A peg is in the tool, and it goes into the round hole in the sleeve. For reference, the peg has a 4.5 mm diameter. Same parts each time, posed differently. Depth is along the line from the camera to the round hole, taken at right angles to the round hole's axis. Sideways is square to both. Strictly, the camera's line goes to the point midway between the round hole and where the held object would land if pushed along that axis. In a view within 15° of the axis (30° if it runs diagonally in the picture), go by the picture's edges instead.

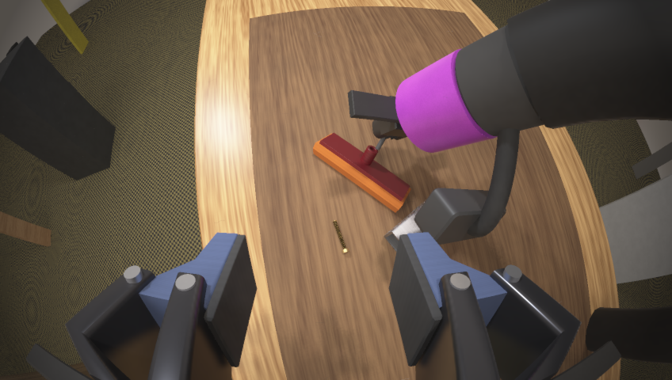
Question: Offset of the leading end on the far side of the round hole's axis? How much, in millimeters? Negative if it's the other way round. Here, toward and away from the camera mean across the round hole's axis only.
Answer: +1.7
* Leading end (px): (377, 148)

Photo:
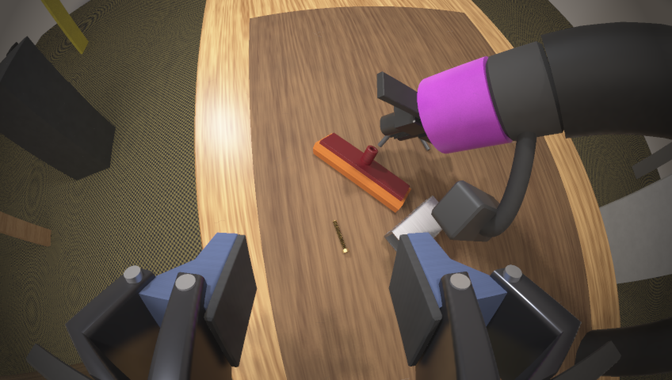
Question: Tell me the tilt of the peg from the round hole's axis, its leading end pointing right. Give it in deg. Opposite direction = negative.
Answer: -10
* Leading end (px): (379, 145)
